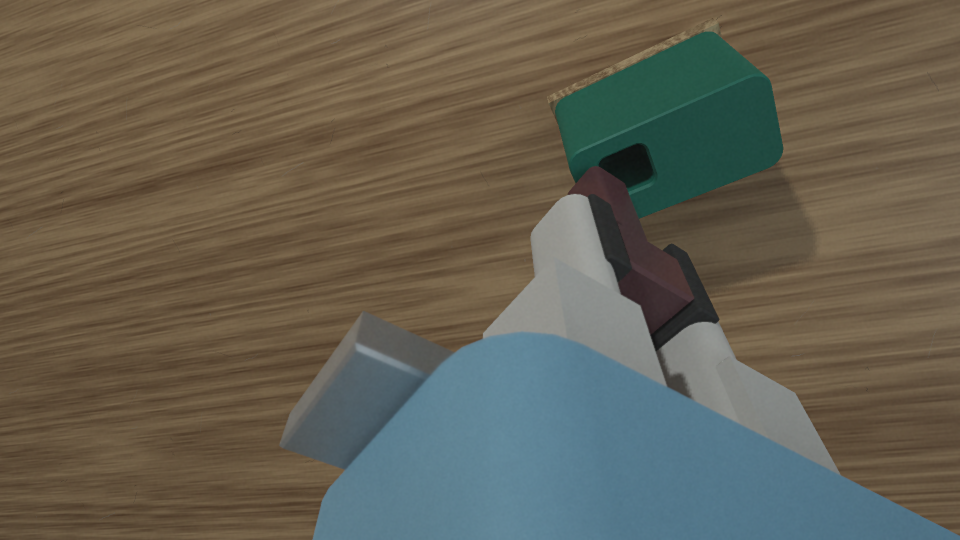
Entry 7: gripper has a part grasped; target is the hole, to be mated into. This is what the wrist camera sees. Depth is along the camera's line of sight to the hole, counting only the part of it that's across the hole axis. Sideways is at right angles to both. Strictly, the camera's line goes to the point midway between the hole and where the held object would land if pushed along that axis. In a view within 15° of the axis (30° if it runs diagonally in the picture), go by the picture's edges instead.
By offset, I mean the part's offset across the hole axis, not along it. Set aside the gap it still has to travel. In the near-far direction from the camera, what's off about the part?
It's too far from the camera.
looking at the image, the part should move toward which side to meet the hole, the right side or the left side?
the right side
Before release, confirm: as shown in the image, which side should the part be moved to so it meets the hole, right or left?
Right
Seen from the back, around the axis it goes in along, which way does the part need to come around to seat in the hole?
Clockwise
